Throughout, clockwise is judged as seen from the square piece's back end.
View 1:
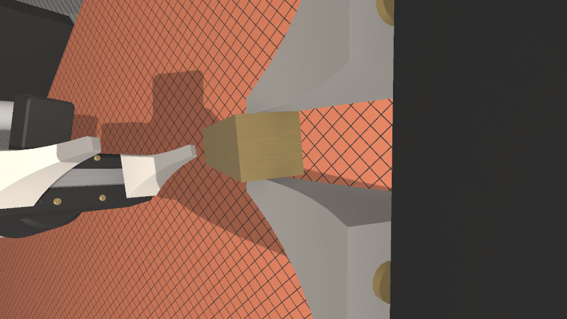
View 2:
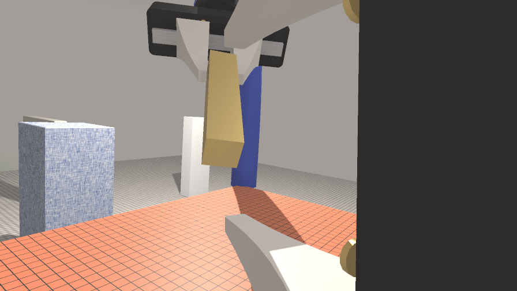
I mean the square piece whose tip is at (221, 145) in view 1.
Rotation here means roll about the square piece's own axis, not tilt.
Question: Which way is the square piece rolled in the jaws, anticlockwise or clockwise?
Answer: anticlockwise
